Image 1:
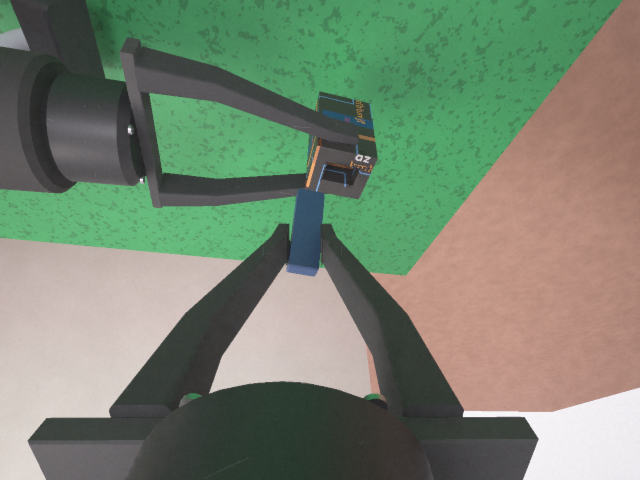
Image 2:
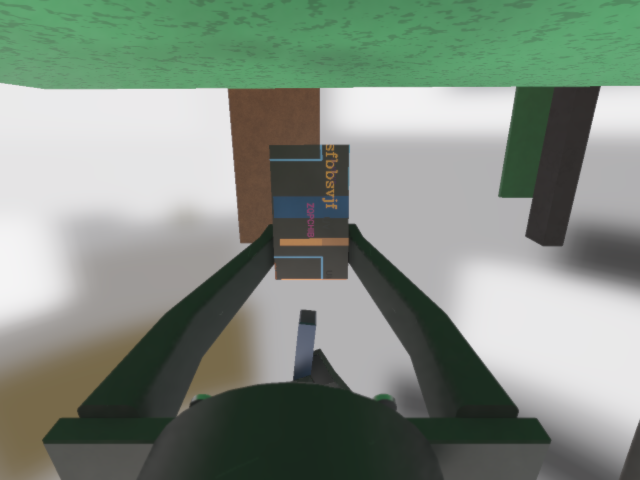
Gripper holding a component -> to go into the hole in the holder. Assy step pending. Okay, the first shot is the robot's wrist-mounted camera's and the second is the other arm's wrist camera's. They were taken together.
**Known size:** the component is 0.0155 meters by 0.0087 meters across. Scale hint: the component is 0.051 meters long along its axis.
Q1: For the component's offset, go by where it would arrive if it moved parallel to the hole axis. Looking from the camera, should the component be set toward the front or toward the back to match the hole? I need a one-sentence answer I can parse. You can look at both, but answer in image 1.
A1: It should be set toward the back.

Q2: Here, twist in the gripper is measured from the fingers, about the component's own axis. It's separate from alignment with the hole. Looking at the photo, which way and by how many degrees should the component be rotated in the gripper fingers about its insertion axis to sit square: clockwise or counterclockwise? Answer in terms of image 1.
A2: counterclockwise, 12.6°

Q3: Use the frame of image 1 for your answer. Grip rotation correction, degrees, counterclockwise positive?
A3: +12.6°

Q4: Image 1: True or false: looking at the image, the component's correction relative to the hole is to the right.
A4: True

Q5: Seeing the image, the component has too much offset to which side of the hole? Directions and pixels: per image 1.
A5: The left

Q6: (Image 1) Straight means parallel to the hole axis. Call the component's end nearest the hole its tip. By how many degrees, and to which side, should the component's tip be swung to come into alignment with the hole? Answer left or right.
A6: 2.6 degrees, left

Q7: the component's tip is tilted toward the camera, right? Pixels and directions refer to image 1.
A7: yes
